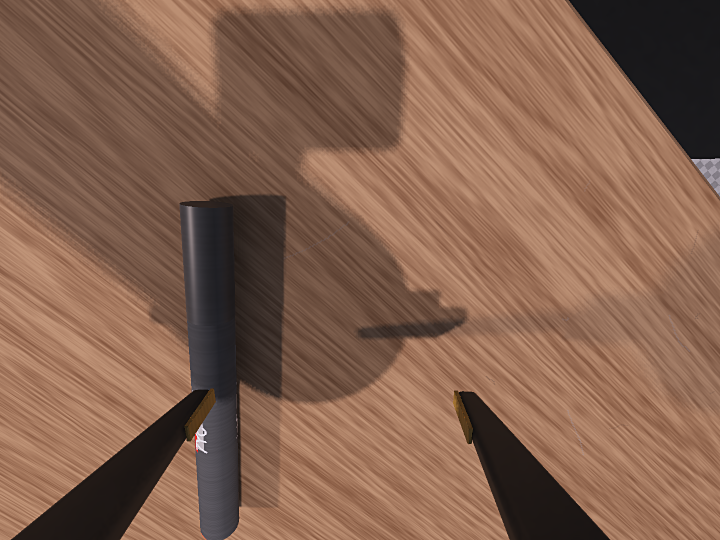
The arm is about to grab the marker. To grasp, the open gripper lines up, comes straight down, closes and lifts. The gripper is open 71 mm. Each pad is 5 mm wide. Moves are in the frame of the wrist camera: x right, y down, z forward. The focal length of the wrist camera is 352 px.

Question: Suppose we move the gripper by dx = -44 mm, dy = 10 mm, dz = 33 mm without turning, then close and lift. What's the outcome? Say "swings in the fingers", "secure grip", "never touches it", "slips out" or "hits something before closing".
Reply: secure grip

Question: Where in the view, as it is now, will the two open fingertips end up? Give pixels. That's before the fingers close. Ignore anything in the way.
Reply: (139, 391) and (318, 392)

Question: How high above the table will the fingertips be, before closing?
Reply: 7 mm
